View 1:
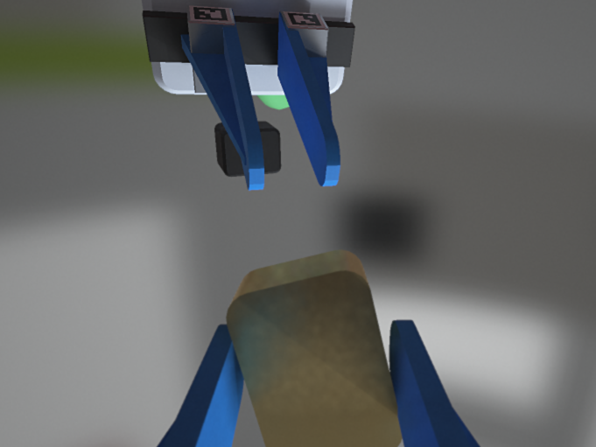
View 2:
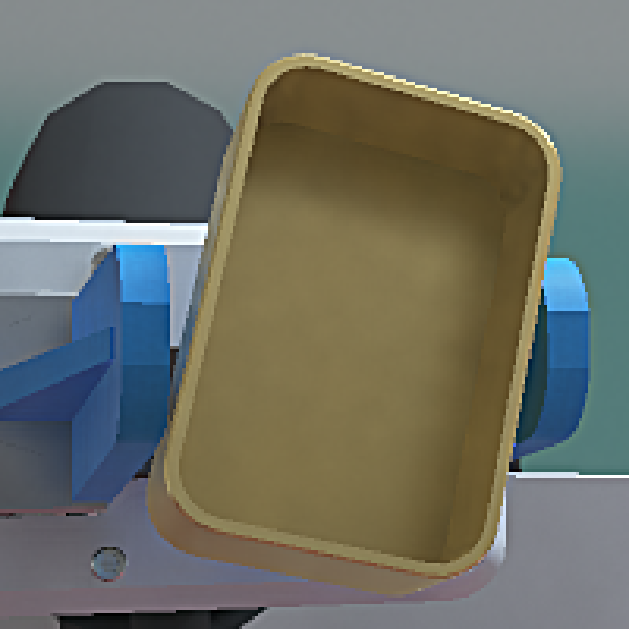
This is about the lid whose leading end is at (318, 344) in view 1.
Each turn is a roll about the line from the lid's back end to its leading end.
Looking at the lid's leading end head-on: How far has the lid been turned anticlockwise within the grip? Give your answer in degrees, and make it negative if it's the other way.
-13
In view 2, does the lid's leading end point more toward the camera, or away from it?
Toward
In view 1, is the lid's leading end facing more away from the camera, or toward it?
Away
